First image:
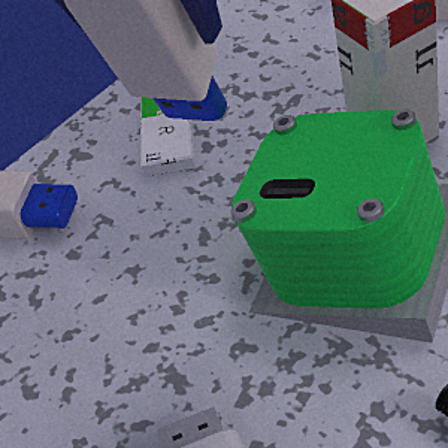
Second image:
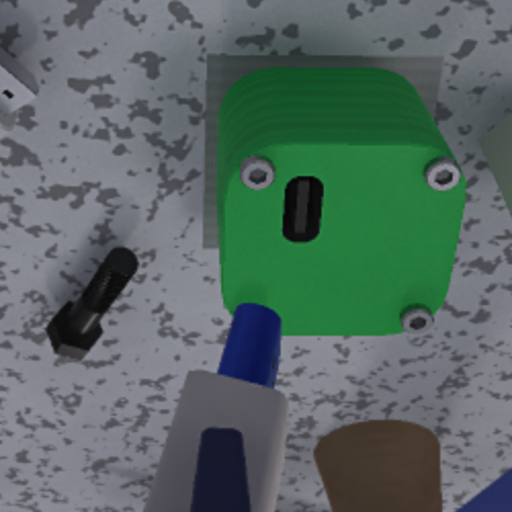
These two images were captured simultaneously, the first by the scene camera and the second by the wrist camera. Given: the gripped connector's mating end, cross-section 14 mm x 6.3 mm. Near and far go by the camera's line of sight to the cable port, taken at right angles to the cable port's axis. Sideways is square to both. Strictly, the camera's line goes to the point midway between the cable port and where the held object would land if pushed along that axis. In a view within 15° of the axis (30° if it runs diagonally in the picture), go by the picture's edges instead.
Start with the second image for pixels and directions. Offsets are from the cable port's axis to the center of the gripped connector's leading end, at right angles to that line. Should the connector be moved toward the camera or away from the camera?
away from the camera
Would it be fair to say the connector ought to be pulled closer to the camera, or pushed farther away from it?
pushed
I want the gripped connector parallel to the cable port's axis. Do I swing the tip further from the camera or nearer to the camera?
further
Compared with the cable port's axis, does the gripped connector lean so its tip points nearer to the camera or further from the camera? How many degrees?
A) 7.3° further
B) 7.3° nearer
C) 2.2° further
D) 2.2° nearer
B
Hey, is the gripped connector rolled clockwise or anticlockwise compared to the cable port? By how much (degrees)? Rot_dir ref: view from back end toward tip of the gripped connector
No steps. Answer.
0.8° anticlockwise
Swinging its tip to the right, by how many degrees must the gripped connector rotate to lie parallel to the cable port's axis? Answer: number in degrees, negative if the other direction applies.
-18.5
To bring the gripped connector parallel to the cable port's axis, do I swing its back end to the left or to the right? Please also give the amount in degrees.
18.5° right
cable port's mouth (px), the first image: (287, 188)
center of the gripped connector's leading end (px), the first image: (194, 107)
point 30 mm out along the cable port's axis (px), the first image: (238, 85)
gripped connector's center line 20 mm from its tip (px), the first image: (155, 44)
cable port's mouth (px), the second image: (302, 210)
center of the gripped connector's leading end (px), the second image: (257, 335)
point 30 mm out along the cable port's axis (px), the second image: (331, 344)
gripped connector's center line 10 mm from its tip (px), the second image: (240, 406)
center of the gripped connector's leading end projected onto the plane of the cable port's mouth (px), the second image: (242, 187)
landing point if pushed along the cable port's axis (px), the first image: (255, 220)
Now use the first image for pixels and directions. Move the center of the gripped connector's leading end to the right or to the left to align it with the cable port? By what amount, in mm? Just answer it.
10.3 mm right
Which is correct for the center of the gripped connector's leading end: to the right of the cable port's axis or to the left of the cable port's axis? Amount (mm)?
10.3 mm left
